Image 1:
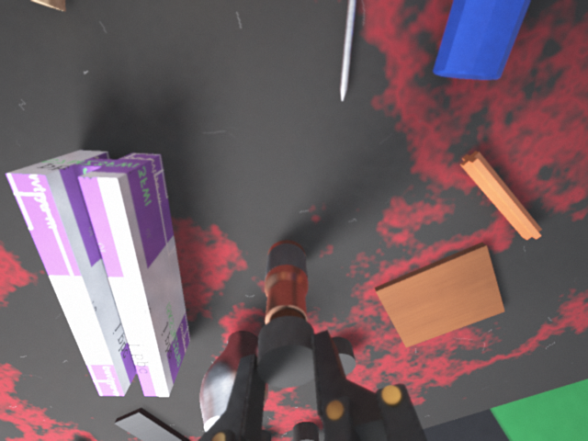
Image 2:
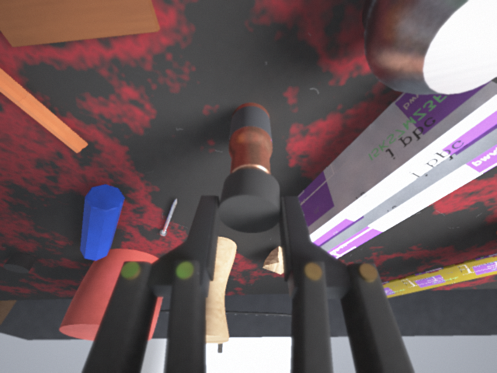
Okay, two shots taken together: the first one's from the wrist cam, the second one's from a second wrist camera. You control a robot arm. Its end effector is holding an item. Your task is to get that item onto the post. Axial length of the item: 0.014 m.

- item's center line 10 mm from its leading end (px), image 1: x=288, y=358
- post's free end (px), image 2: x=250, y=180
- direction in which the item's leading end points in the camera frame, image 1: [-0.09, -0.43, 0.90]
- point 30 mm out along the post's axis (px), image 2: x=249, y=242
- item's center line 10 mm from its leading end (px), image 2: x=249, y=208
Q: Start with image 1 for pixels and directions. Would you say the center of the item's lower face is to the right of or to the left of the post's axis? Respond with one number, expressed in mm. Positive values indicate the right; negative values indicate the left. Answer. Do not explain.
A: 0
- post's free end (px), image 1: x=286, y=321
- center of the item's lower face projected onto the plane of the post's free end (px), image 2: x=251, y=178
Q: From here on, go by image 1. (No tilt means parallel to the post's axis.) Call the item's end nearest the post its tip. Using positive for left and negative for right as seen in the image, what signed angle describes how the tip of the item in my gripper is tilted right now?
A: 4°
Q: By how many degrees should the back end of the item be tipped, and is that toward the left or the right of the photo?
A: 4°, toward the left.
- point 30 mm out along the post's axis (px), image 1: x=286, y=393
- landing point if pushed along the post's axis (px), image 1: x=286, y=324
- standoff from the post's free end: 6 mm
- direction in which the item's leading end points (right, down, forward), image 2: [0.08, -0.72, 0.69]
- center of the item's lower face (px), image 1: x=286, y=336
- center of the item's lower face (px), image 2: x=251, y=188
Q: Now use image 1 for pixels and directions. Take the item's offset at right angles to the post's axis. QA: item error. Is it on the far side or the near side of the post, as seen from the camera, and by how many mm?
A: Far side, 2 mm
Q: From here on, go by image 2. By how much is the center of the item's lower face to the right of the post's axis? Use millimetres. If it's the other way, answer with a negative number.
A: 0
